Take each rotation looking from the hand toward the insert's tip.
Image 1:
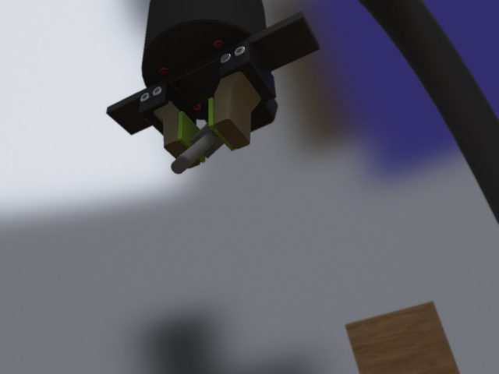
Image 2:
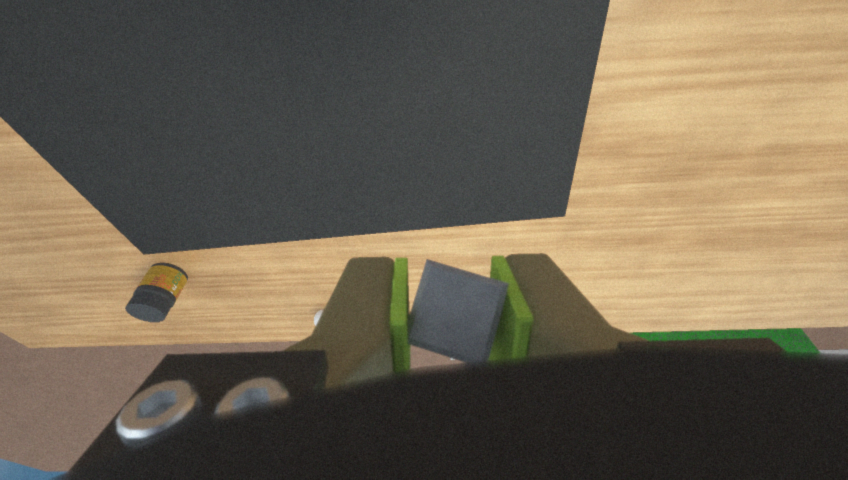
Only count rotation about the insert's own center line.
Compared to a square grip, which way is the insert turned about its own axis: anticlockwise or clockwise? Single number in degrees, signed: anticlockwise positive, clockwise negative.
-19
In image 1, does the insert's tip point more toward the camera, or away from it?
Toward
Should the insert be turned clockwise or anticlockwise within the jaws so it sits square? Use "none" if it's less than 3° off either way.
Anticlockwise
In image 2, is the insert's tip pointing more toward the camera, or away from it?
Away
